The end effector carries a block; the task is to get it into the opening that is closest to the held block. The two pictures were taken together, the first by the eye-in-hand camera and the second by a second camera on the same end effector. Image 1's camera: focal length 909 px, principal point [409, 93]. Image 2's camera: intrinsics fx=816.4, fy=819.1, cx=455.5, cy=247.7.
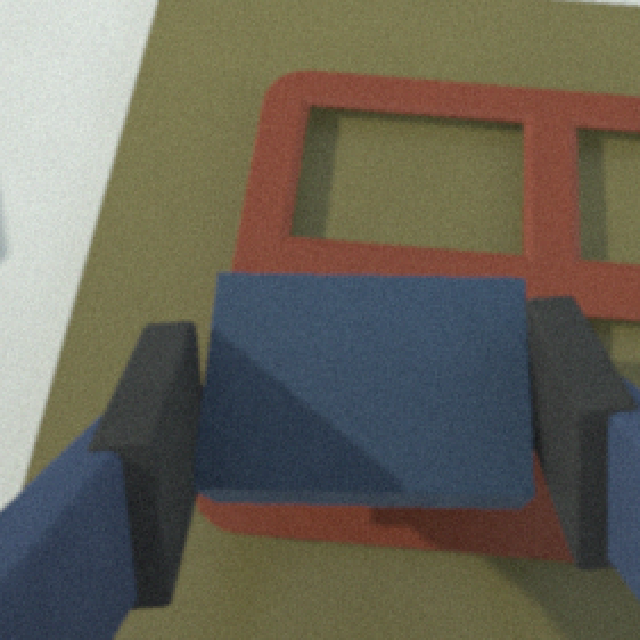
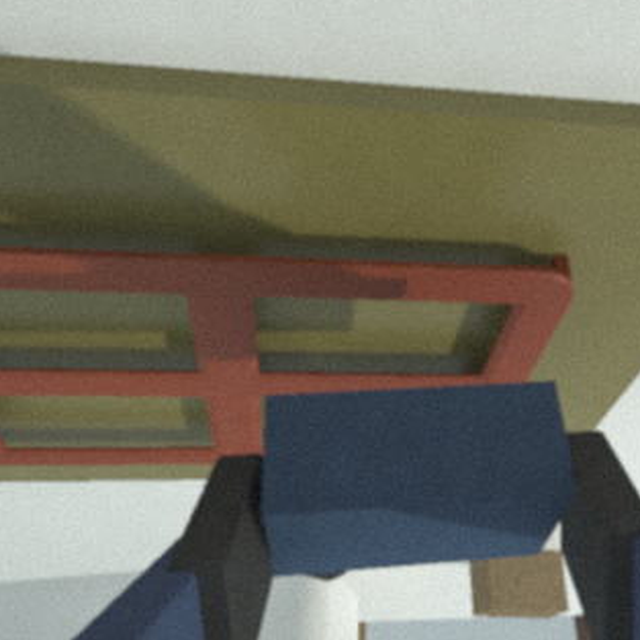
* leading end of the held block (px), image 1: [372, 403]
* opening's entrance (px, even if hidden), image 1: [395, 380]
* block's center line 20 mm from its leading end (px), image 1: [367, 379]
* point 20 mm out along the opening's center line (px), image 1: [398, 353]
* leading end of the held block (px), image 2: [407, 427]
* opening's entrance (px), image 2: [380, 344]
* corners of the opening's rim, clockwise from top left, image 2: [253, 300], [515, 307], [482, 380], [257, 377]
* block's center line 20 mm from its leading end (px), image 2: [416, 528]
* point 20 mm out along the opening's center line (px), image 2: [381, 429]
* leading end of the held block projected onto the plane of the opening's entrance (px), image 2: [403, 321]
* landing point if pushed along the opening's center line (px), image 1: [372, 431]
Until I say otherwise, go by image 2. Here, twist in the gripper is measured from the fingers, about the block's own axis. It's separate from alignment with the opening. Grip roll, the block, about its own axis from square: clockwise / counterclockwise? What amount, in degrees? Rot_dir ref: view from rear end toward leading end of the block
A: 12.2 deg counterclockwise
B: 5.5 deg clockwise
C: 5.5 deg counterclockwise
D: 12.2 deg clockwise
B
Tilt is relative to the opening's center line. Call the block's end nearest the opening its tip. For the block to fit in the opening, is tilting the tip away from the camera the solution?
No
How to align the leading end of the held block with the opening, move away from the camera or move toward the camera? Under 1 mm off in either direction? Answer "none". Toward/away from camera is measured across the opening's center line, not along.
away
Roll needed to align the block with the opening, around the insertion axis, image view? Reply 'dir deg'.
cw 3.1
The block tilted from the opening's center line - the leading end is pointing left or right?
left
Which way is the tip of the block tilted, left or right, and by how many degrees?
Left, 2.4 degrees
